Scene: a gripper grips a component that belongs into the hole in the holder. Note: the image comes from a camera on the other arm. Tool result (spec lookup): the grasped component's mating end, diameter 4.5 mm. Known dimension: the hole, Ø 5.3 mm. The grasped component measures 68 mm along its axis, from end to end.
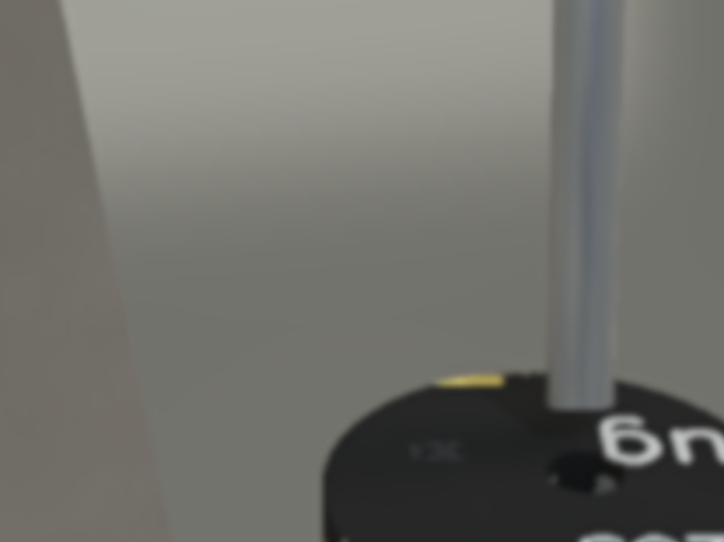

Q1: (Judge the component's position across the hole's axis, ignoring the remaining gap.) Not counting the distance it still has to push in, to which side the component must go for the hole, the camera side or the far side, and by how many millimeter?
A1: To the camera side, 5.0 mm.
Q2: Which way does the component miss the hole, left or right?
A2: left
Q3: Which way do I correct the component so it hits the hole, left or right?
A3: right
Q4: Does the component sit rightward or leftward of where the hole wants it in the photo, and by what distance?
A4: Leftward, 0.8 mm
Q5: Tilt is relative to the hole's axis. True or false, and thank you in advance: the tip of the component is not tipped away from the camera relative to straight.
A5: True
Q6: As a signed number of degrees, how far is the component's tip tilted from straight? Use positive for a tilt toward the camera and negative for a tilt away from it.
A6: +21°
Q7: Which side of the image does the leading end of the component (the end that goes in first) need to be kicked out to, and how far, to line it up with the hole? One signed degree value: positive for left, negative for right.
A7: 4°
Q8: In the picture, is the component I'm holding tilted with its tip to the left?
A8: No
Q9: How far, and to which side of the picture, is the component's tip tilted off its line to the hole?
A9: 4° to the right
